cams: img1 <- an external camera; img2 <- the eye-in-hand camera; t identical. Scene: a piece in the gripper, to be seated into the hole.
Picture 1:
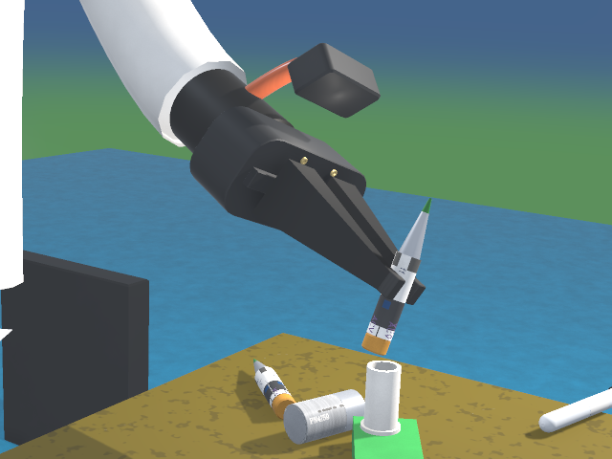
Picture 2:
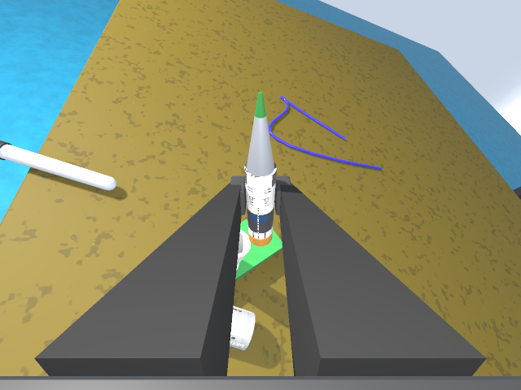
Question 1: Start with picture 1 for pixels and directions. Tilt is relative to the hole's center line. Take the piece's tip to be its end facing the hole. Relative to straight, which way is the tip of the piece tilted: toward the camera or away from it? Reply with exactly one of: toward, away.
toward

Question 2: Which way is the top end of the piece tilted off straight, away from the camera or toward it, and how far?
Away from the camera, 12 degrees

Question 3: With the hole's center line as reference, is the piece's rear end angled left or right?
right

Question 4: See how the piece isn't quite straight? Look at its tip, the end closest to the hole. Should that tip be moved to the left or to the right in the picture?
Right

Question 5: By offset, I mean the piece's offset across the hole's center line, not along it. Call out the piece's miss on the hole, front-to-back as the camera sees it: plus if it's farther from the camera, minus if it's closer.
-11.2 mm

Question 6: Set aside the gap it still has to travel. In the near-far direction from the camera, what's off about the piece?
It's too near the camera.
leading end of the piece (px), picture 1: (373, 351)
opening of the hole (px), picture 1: (384, 366)
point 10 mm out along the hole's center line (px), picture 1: (385, 350)
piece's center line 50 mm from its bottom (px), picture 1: (402, 274)
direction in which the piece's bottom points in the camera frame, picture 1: [-0.35, 0.94, 0.03]
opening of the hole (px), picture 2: (236, 242)
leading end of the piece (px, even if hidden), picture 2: (260, 237)
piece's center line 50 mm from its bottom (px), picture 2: (260, 184)
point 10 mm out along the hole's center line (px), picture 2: (240, 236)
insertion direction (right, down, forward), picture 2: [-0.33, 0.55, 0.77]
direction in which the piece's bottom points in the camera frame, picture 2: [0.00, 0.68, 0.73]
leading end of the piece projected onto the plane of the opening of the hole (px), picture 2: (254, 244)
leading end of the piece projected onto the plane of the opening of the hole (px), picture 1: (371, 371)
